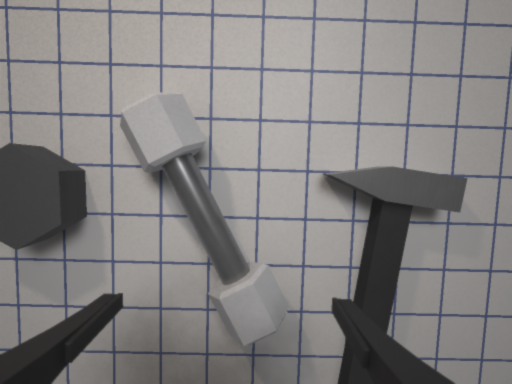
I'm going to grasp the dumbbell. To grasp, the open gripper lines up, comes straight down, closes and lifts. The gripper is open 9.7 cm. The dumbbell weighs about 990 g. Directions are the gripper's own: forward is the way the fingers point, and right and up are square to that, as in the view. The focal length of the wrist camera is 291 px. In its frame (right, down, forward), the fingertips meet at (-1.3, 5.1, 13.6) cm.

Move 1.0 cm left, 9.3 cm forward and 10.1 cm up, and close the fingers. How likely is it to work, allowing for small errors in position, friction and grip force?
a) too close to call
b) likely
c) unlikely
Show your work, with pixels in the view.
Open fingertips: (163, 114) and (291, 118)
Their height above the table: 1.8 cm
Way in: a finger hits the dumbbell at (148, 111).
Answer: c

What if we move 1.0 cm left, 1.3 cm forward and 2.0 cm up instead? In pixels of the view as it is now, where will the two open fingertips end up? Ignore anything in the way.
(115, 249) and (307, 253)

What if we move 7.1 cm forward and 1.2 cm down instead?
(168, 270) and (303, 273)
